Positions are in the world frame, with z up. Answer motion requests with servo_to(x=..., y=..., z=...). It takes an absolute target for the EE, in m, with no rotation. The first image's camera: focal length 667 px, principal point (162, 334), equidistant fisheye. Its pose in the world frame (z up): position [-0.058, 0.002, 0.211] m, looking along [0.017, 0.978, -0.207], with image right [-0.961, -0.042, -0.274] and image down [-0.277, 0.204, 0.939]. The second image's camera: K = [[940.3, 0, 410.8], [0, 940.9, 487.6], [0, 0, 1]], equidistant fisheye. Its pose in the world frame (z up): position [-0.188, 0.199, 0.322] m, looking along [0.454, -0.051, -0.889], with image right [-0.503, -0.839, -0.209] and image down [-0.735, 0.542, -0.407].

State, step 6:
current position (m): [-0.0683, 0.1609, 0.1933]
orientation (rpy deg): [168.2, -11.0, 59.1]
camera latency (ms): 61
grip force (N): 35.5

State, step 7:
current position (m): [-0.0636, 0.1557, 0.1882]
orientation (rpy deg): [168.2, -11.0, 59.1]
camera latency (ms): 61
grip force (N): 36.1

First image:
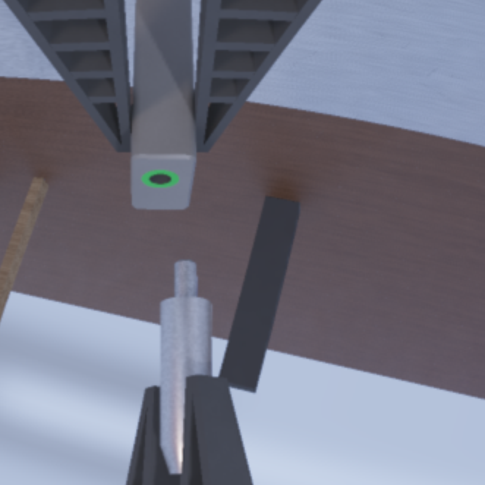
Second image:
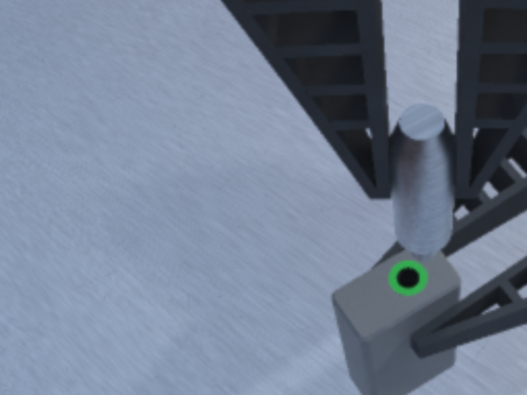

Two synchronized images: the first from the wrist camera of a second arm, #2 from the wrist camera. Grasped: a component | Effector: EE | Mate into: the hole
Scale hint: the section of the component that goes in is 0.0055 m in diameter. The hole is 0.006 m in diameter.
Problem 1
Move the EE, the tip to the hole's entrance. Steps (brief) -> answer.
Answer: Now at [-0.0636, 0.1557, 0.1882]
Move by [0.0123, 0.0021, -0.0208]
x: -0.0636 + 0.0123 = -0.0513
y: 0.1557 + 0.0021 = 0.1578
z: 0.1882 - 0.0208 = 0.1674
So: servo_to(x=-0.0513, y=0.1578, z=0.1674)
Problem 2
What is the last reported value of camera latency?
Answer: 61 ms
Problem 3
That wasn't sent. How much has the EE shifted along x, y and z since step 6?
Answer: [0.0047, -0.0052, -0.0051]
